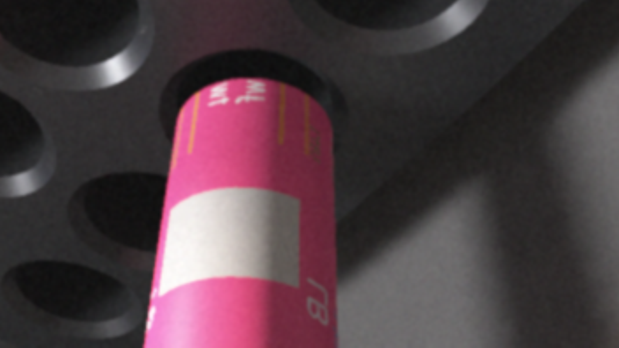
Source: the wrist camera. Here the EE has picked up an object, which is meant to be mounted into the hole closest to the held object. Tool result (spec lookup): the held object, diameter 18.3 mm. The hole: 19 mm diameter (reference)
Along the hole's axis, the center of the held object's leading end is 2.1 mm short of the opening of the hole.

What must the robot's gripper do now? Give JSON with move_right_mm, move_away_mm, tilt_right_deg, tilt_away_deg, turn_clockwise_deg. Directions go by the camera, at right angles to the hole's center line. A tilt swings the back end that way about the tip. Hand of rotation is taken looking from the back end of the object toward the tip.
{"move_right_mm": -0.3, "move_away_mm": -0.1, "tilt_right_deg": 0, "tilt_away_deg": 0, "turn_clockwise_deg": 0}
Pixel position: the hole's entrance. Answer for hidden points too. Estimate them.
(253, 119)
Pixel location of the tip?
(254, 132)
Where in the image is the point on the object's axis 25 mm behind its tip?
(244, 309)
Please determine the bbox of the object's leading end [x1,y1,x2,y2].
[178, 76, 332, 181]
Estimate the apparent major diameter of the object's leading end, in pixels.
154 px
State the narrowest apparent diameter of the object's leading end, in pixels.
104 px
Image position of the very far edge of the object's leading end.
(251, 181)
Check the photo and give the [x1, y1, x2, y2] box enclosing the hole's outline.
[175, 61, 332, 170]
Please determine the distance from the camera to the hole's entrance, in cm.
10.9 cm
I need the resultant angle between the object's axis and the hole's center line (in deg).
0°
